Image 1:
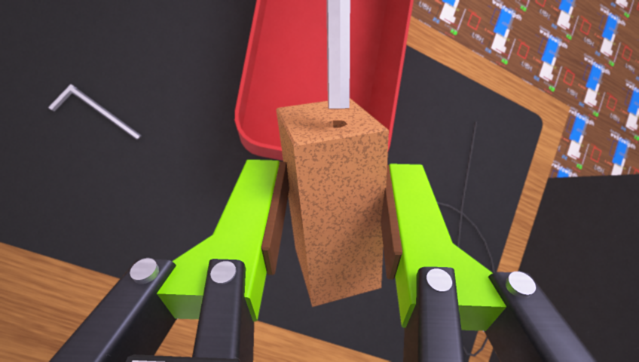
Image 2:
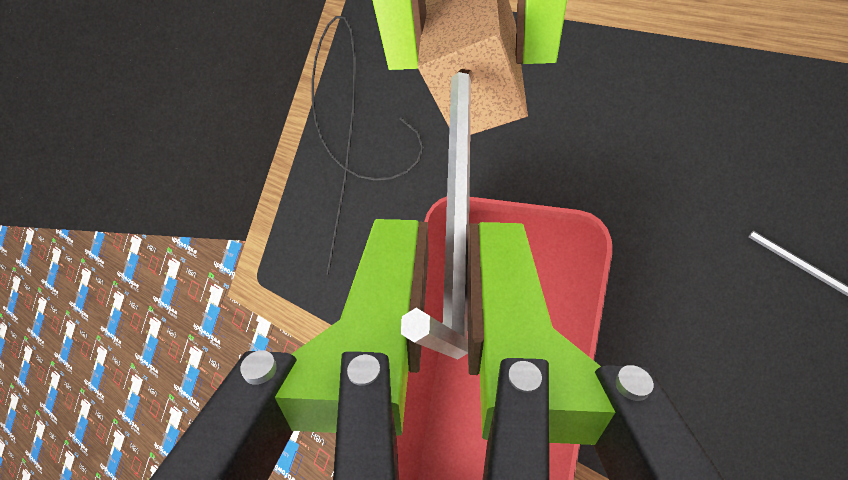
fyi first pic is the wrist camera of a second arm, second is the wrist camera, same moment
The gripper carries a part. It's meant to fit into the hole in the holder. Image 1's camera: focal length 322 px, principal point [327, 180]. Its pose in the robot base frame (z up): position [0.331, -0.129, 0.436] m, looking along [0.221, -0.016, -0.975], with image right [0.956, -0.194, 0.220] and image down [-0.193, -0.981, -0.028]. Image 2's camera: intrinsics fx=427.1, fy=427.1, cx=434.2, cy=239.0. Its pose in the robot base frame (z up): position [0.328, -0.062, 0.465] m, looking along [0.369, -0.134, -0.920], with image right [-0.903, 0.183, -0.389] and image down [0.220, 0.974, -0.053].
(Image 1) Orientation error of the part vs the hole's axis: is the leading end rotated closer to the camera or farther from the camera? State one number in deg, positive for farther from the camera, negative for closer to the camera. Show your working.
If it were straight, the part would be seen about 71° from end-on
It's seen about 87° from end-on
Its back end leans 87 - 71 = 16° farther from the camera, so its leading end points closer to the camera
Answer: -16

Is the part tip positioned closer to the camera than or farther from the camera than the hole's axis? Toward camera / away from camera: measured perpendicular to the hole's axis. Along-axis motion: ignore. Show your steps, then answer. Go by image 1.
Image 1: leading end at [338, 109], hole at [336, 123]
Image 2: leading end at [461, 78], hole at [464, 77]
Let g be the gap along the axis, d the offset away from image 1's camera, and s the offset to the right in image 1
s ≈ 0.6 mm
In image 1 it looks 3.2 mm out along the axis: 0.93 g + 0.36 d = 3.2
In image 2 it looks 0.1 mm out along the axis: 0.55 g + 0.83 d + 0.07 s = 0.1
Solving: g = 4.6 mm, d = -3.0 mm
Answer: closer

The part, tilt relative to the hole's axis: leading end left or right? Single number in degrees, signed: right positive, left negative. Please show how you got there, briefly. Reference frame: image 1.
Leading end at [338, 109]
10 mm back along its center line: [338, 61]
If it were straight, that would be at [336, 62]
The difference has a component of 1.7 px right
At about 4.72 px/mm, that's 1.7 / 4.72 = 0.4 mm
Its back end leans asin(0.4 / 10) = 2° that way, so its leading end points left
Answer: -2

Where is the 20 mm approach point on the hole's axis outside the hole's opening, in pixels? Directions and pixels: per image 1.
[332, 32]

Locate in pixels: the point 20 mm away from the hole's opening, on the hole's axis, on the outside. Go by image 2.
[464, 127]

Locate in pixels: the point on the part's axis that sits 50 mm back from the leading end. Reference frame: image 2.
[456, 271]

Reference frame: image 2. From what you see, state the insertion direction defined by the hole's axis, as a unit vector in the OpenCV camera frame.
[0.04, -0.81, 0.59]

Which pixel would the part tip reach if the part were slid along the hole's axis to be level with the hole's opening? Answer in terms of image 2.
[461, 67]

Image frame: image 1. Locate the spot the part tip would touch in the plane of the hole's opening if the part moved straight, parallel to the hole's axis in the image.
[339, 128]

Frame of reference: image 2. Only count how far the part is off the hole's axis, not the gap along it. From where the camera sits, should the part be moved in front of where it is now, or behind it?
behind

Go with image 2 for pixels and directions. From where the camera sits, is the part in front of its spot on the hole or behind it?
in front

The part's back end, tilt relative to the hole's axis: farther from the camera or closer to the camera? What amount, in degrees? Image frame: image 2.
farther, 15°

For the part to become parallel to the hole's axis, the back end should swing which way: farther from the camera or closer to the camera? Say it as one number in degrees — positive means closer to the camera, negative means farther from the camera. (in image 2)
15
